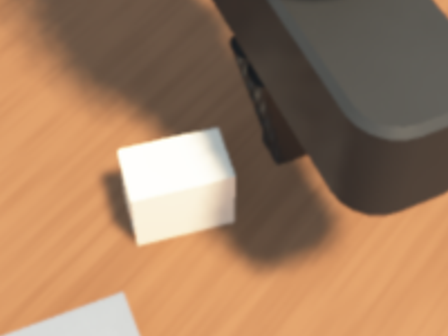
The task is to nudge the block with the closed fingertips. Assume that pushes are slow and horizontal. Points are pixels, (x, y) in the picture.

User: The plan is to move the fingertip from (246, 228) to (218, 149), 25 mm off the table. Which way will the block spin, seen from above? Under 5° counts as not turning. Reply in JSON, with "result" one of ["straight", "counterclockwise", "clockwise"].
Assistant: {"result": "counterclockwise"}
